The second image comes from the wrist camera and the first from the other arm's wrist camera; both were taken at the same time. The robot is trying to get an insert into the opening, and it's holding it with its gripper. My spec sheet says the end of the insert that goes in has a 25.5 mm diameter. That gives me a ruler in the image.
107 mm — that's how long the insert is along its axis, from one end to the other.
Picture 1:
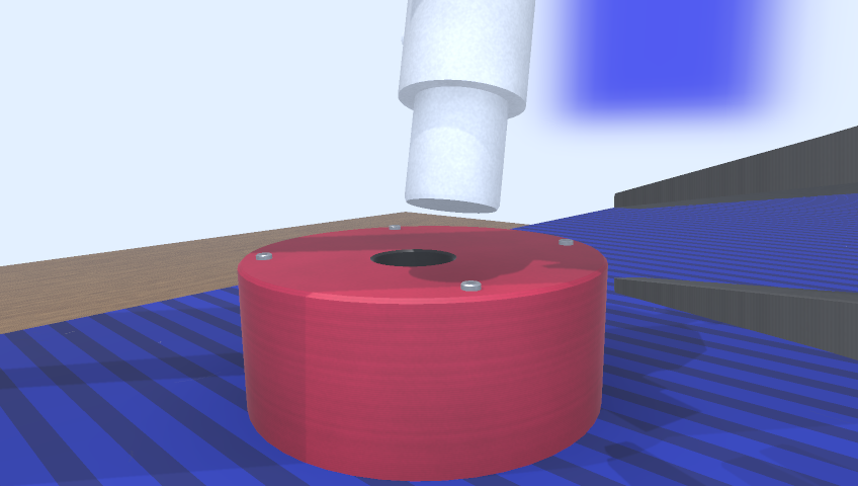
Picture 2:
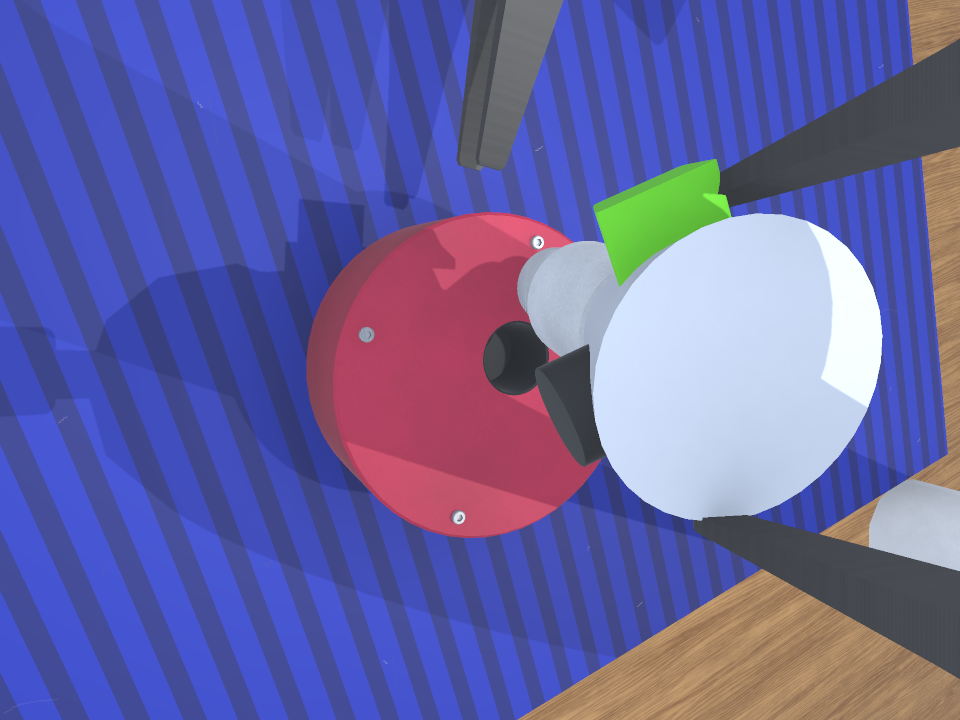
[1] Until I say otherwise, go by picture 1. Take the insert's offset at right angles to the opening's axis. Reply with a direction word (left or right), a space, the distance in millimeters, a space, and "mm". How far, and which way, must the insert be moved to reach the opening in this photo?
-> left 11.1 mm
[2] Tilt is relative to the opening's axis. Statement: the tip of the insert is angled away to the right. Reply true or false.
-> false
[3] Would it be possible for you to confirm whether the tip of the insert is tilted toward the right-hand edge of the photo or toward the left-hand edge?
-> It is tilted toward the left-hand edge.
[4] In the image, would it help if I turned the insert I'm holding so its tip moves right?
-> Yes
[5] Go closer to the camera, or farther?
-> Farther.
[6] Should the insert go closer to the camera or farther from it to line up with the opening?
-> Farther
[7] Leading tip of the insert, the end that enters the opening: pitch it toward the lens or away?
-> Away
